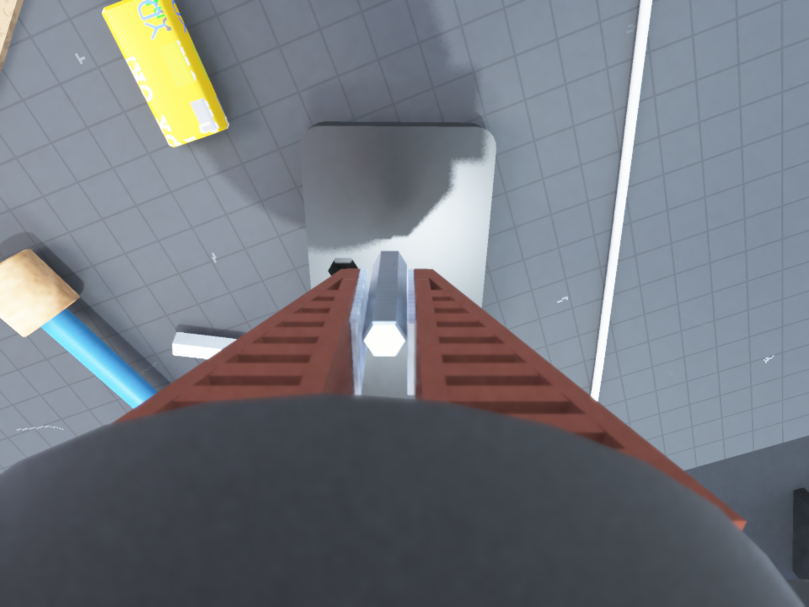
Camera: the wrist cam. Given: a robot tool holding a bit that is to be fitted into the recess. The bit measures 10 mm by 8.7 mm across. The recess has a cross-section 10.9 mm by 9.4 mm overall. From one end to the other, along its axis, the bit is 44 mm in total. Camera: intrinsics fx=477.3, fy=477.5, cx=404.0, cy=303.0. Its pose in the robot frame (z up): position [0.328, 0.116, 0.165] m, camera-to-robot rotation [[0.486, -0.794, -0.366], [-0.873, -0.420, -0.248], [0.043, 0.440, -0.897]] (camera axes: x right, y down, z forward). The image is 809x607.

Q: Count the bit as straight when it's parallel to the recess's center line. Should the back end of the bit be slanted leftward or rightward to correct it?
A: It should be slanted rightward.
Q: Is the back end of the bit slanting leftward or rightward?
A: It slants leftward.
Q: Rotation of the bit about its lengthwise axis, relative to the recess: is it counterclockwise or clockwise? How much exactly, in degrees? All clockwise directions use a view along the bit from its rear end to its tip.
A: counterclockwise, 1 degree
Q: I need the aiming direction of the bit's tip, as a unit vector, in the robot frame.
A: [0.02, -0.04, -1.00]
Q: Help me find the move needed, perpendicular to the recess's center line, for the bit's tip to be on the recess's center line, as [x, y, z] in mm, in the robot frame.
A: [-16.2, 8.8, 0.0]
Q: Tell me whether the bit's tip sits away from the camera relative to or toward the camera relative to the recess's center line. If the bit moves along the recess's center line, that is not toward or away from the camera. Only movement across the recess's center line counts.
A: toward
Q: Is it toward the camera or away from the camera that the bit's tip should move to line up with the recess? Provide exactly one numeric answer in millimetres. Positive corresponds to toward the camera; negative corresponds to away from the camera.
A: -11.5
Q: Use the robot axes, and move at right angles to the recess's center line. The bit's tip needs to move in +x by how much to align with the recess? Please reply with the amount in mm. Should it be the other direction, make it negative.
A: -16.2
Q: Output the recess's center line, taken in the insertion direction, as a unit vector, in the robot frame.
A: [0.00, 0.00, -1.00]
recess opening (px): (343, 270)
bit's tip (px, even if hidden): (390, 263)
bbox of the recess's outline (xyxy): [328, 257, 359, 283]
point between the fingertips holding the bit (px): (387, 301)
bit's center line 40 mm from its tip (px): (385, 330)
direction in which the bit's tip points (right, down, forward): [0.00, -0.44, 0.90]
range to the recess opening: 16.4 cm
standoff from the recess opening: 19.4 mm
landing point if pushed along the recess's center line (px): (389, 242)
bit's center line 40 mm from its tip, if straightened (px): (393, 330)
